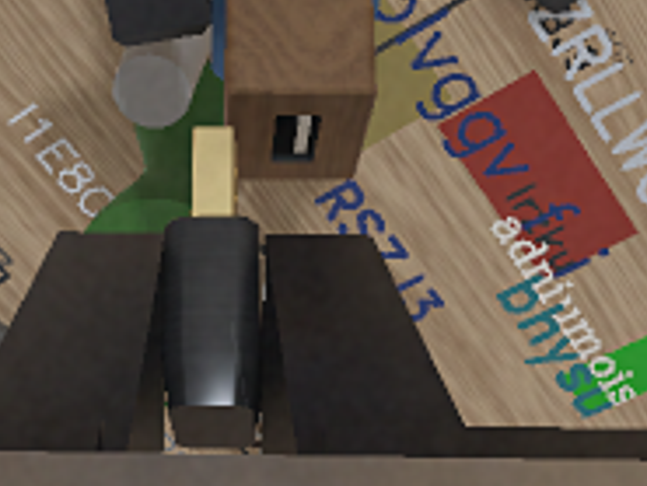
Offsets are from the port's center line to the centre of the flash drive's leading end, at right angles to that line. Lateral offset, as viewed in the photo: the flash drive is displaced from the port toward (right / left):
Left

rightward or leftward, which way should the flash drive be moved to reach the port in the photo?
rightward

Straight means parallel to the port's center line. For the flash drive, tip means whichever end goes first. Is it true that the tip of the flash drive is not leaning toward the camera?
Yes
